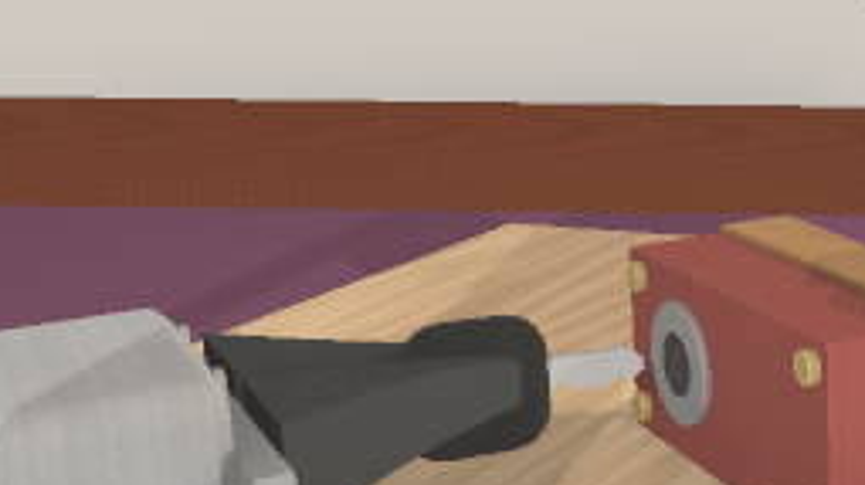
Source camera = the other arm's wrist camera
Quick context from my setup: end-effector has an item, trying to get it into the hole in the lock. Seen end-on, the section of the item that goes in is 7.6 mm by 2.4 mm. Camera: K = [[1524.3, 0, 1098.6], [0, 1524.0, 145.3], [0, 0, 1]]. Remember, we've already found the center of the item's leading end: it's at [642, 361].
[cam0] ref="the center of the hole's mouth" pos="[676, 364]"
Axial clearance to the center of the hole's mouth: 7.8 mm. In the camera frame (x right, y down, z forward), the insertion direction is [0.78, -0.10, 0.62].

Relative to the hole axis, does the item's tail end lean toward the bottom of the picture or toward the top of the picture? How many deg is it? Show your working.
Tip at [642, 361]
20 mm back along its center line: [539, 377]
If it were straight, that would be at [543, 381]
The difference has a component of 4.7 px toward the top of the picture
At about 5.12 px/mm, that's 4.7 / 5.12 = 0.9 mm
Its tail end leans asin(0.9 / 20) = 3° that way, so its tip points toward the bottom of the picture
Answer: up, 3 deg
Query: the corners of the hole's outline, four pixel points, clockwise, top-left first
[672, 344], [678, 347], [679, 384], [674, 381]
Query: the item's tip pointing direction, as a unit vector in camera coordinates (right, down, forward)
[0.86, -0.08, 0.51]
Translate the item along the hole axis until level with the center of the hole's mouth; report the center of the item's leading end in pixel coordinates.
[678, 354]
